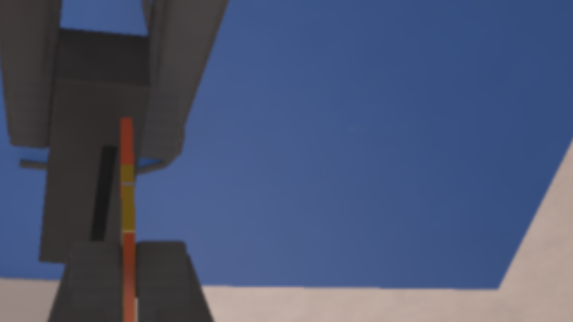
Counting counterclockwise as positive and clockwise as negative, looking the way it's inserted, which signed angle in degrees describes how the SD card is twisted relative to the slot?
7°
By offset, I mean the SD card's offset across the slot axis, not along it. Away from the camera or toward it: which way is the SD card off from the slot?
toward
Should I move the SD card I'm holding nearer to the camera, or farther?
I should move it farther.
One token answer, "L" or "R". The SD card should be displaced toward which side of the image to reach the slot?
L
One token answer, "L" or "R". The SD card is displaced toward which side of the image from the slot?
R
